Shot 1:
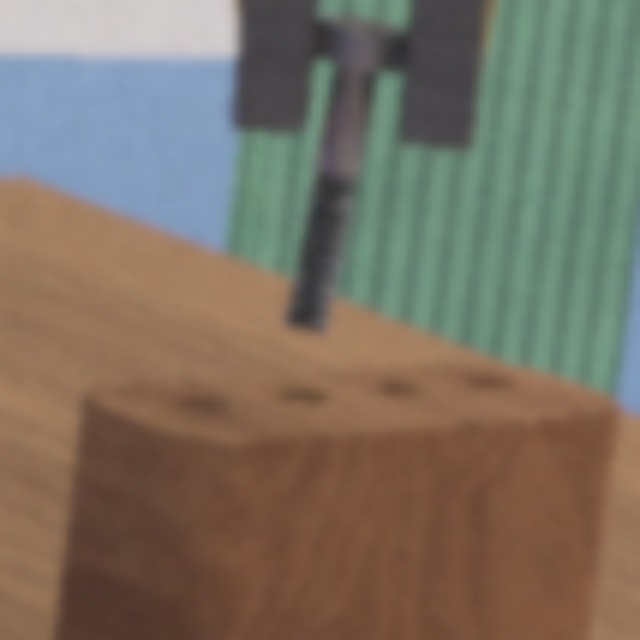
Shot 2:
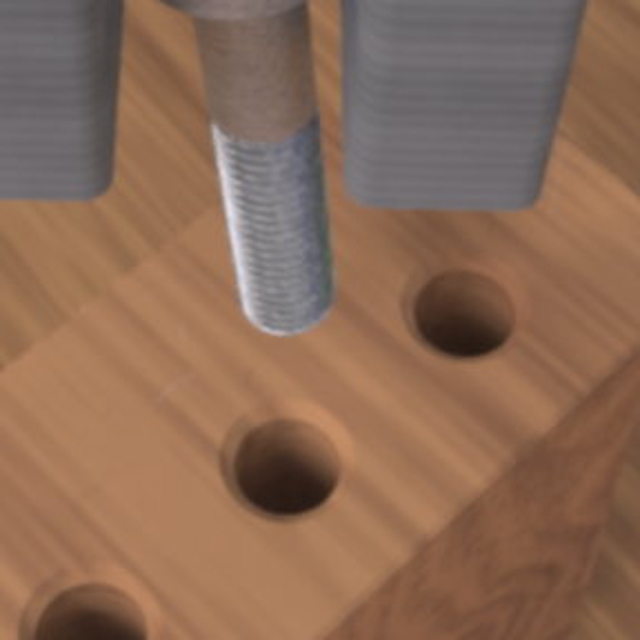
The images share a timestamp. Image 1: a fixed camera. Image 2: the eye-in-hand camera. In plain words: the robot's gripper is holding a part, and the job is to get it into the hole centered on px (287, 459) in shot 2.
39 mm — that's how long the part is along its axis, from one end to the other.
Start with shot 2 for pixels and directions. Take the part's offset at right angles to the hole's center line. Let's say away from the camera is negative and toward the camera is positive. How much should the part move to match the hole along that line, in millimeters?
+6 mm
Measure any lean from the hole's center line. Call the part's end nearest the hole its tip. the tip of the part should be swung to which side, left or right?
left
